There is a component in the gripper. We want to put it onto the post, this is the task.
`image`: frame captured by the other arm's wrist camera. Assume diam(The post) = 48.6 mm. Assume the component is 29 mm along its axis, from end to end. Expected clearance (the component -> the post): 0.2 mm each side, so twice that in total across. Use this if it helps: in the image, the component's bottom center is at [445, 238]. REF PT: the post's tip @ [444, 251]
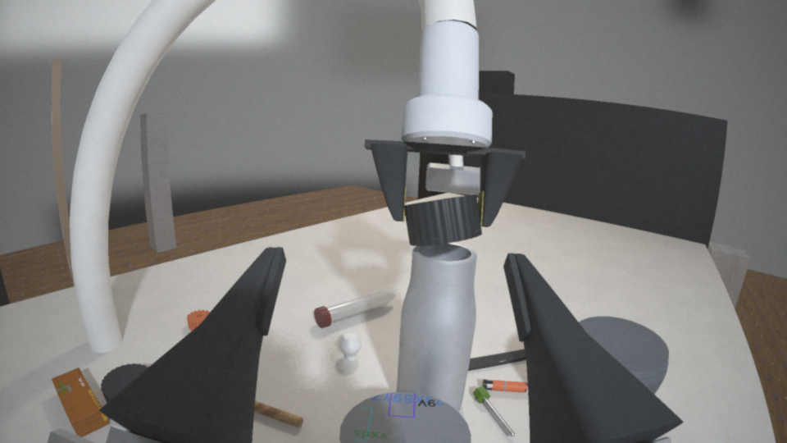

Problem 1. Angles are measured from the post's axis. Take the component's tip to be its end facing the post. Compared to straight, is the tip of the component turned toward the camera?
Yes

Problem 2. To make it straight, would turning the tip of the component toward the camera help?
No

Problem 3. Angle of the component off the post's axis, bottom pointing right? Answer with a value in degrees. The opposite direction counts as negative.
13

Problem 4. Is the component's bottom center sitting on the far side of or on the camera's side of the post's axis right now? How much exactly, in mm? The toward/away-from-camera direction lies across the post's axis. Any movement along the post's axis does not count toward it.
Hard to tell from this view: somewhere between 5 mm to the camera's side and 5 mm to the far side. I'd look again from closer, or from another side.
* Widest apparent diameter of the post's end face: 62 px
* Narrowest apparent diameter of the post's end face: 21 px
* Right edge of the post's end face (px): [475, 254]
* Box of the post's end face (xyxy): [413, 241, 475, 262]
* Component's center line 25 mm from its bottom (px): [440, 205]
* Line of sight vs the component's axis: 83°
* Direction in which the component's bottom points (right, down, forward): [0.16, 0.99, 0.05]
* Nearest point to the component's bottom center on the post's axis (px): [445, 239]
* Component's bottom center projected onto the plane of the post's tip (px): [444, 250]
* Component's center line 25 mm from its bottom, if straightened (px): [448, 205]
